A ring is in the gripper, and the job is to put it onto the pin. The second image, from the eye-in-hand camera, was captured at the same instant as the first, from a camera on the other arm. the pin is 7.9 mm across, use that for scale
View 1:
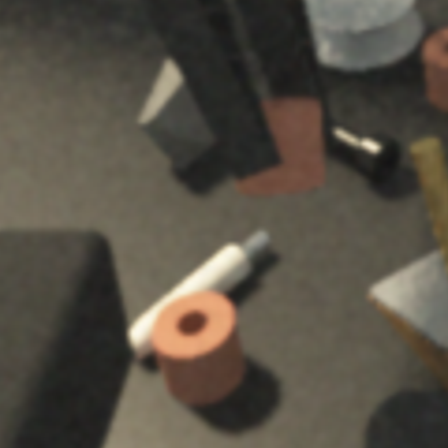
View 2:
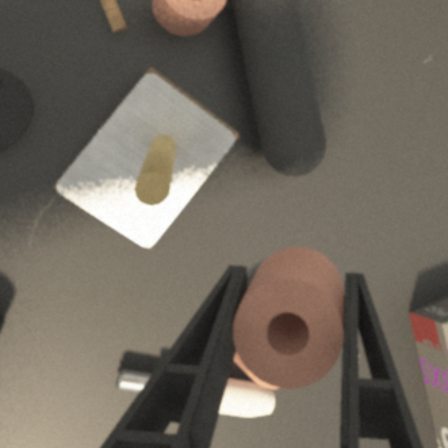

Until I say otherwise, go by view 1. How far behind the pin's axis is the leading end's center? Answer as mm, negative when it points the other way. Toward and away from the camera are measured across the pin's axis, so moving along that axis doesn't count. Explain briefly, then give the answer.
View 1: leading end at (280, 185), pin at (424, 145)
View 2: leading end at (297, 292), pin at (152, 189)
Let g be the gap along the axis, d the offset away from view 1's camera, and s the offset to the right in view 1
s ≈ -37.3 mm
In view 1 it looks 0.9 mm out along the axis: 0.92 g + 0.4 d + 0.02 s = 0.9
In view 2 it looks 37.4 mm across the axis (right is positive): -0.69 d - 0.72 s = 37.4
Solving: g = 8.4 mm, d = -15.3 mm
So: -15.3
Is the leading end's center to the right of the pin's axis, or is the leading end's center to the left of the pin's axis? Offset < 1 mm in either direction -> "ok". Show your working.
Leading end at (280, 185), pin at (424, 145)
Gap along the axis ≈ 8.6 mm
Pushed straight on, it lands at (290, 216)
Its miss has a component of 149.2 px to the left
Scale that way ≈ 4.0 px/mm
Offset = 149.2 / 4.0 = 37.3 mm
So: left
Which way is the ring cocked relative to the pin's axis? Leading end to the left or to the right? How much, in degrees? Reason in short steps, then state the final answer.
Leading end at (280, 185)
10 mm back along its center line: (277, 145)
If it were straight, that would be at (268, 149)
The difference has a component of 9.9 px to the right
At about 4.22 px/mm, that's 9.9 / 4.22 = 2.3 mm
Its rear end leans asin(2.3 / 10) = 13° that way, so its leading end points to the left
So: left, 13 degrees
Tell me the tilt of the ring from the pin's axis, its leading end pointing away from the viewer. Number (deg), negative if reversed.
-12
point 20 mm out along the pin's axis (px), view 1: (404, 76)
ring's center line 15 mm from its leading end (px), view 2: (290, 322)
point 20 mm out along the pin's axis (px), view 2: (144, 220)
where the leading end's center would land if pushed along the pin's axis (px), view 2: (290, 275)
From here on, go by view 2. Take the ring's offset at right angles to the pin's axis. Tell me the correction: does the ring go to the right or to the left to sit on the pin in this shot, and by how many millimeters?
To the left, 28.4 millimeters
